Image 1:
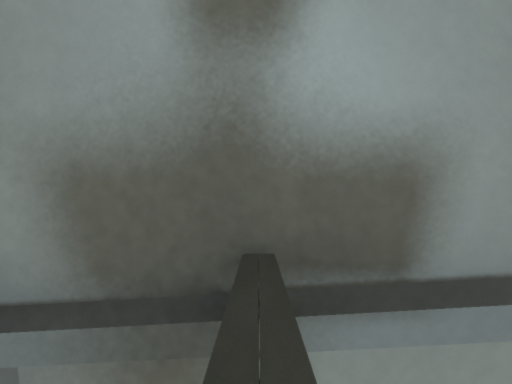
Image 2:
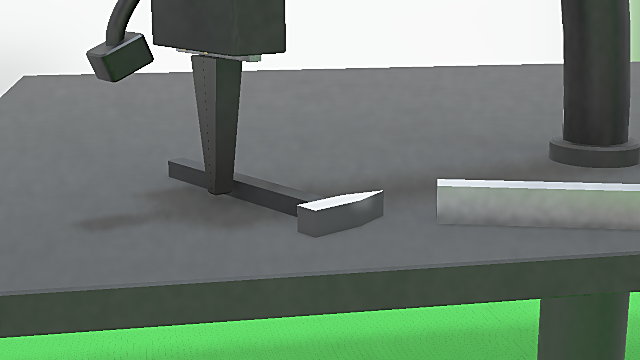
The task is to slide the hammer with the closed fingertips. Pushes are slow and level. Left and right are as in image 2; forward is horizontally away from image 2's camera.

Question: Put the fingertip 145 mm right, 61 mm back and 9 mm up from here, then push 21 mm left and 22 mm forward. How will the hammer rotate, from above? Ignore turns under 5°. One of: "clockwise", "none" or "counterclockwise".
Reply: counterclockwise
